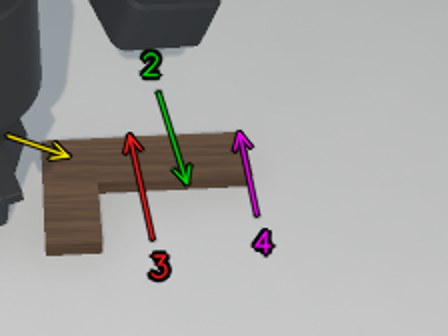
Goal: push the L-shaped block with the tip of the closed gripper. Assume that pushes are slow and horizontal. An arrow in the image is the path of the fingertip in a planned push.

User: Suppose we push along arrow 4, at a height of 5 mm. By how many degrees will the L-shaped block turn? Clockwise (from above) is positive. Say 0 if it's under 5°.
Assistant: -25
